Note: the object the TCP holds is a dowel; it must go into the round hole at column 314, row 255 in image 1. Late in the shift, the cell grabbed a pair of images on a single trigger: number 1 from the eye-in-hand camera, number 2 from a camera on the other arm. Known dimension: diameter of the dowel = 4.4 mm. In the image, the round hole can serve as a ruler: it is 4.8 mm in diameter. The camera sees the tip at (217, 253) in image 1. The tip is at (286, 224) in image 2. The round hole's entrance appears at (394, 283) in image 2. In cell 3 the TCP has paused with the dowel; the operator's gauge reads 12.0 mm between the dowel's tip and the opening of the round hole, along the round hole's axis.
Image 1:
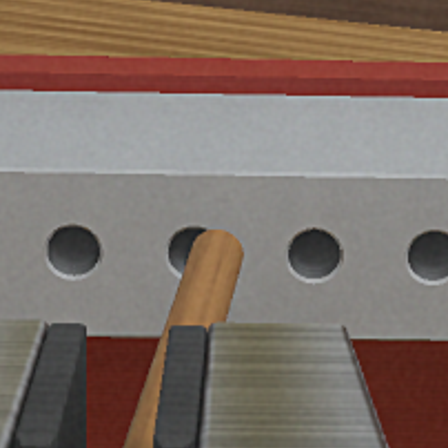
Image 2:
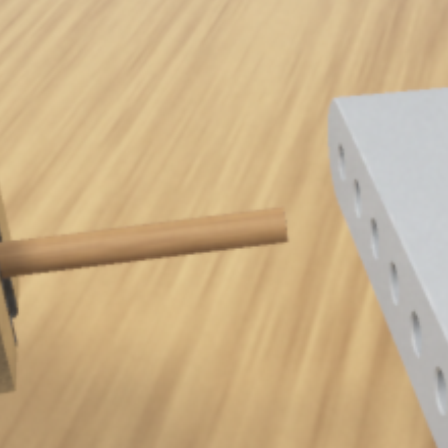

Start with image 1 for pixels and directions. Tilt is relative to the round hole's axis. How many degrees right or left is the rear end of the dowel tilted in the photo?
6° left.
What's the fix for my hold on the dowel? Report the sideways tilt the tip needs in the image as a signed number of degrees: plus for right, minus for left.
-6°
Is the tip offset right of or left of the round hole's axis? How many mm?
8.4 mm left
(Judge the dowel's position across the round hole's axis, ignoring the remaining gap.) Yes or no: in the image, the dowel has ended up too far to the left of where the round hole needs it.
Yes
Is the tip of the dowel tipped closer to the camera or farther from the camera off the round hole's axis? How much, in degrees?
5° closer
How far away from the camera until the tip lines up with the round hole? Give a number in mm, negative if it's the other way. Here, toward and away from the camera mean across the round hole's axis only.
5.0
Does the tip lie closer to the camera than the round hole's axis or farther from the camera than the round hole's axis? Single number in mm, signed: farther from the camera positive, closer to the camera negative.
-5.0
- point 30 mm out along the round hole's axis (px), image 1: (322, 411)
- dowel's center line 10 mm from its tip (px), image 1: (199, 311)
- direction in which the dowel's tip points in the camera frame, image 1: [0.08, -0.29, 0.95]
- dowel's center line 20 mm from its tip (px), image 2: (126, 244)
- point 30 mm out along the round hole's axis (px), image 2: (150, 311)
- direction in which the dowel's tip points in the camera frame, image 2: [0.99, -0.13, 0.01]
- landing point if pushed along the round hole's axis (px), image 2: (379, 214)
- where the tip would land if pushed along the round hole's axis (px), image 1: (222, 202)
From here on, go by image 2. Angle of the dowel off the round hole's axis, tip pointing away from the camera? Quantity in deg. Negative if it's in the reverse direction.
-8
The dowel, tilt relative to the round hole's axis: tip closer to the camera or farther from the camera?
closer
